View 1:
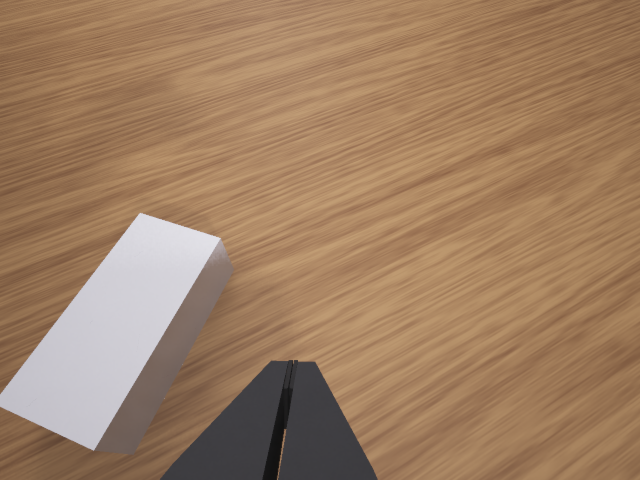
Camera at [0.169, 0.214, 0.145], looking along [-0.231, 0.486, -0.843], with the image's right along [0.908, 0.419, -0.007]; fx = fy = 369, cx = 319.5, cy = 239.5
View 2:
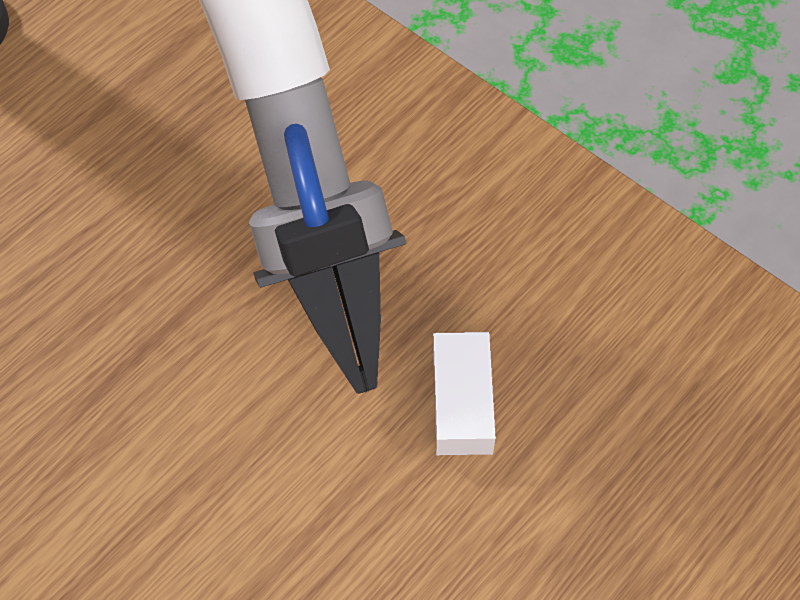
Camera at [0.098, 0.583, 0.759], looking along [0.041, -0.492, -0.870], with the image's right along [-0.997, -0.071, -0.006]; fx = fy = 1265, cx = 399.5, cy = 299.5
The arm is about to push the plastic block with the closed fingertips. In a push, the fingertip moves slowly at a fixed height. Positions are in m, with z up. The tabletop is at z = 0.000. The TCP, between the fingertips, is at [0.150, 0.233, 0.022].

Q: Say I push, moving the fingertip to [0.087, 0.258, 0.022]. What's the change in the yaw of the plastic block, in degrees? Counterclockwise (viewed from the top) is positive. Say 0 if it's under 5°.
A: 29

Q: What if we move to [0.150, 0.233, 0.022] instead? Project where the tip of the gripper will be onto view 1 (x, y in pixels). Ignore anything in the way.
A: [295, 379]

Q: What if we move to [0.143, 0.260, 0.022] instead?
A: [310, 301]
